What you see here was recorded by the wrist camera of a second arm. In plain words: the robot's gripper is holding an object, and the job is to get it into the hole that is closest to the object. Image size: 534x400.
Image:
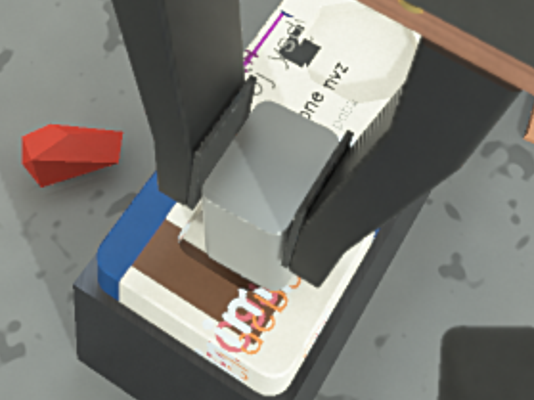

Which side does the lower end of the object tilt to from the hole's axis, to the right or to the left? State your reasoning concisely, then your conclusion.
Lower end at (271, 223)
20 mm back along its center line: (271, 169)
If it were straight, that would be at (280, 171)
The difference has a component of 9.6 px to the left
At about 5.44 px/mm, that's 9.6 / 5.44 = 1.8 mm
Its top leans asin(1.8 / 20) = 5° that way, so its lower end points to the right
Final answer: right
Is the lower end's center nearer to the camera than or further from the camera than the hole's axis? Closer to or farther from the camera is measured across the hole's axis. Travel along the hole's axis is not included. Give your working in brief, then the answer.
Lower end at (271, 223), hole at (247, 219)
Gap along the axis ≈ 3.5 mm
Pushed straight in, it lands at (269, 231)
Its miss has a component of 8.1 px nearer to the camera
Scale that way ≈ 4.69 px/mm
Offset = 8.1 / 4.69 = 1.7 mm
Final answer: nearer
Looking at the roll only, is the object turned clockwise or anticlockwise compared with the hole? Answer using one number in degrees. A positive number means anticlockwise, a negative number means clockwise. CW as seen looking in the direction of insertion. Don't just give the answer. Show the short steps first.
Across its lower end, its midline runs from (232, 202) to (311, 244)
Matched to the hole, that would run from (232, 201) to (310, 245)
So it's rolled about 1° anticlockwise
Final answer: 1
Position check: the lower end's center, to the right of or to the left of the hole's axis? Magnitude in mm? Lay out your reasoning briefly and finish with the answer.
Lower end at (271, 223), hole at (247, 219)
Gap along the axis ≈ 3.5 mm
Pushed straight in, it lands at (269, 231)
Its miss has a component of 23.4 px to the right
Scale that way ≈ 5.06 px/mm
Offset = 23.4 / 5.06 = 4.6 mm
Final answer: right, 4.6 mm
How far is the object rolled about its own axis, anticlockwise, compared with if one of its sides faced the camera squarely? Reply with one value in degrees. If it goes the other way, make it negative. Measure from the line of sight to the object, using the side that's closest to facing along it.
-30
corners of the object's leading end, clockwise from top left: (262, 155), (340, 195), (280, 297), (199, 252)
